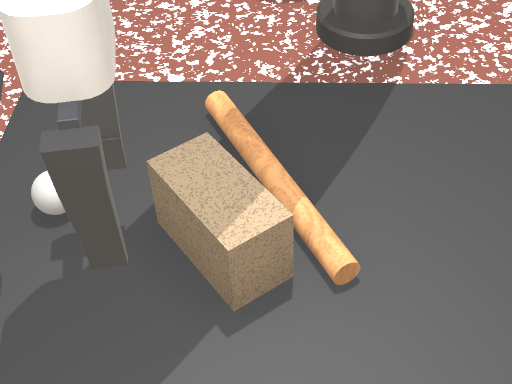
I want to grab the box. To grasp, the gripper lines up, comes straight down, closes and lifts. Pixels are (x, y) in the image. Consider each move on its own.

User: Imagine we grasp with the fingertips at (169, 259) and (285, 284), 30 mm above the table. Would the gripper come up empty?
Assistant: Yes.

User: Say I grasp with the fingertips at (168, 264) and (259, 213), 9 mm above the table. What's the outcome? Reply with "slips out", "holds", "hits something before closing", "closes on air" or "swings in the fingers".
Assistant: holds

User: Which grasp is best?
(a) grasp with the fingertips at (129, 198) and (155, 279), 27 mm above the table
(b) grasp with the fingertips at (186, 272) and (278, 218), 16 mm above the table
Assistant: (b)

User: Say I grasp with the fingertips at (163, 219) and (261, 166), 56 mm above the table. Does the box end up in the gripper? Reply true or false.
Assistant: true

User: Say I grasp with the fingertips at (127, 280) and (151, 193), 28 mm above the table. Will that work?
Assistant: No

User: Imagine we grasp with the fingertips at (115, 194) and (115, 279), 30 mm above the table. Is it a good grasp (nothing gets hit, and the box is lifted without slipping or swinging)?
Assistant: No

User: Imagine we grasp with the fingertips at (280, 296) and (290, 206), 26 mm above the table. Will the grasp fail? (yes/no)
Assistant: yes

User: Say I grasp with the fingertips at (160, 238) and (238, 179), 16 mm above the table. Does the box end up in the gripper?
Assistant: Yes
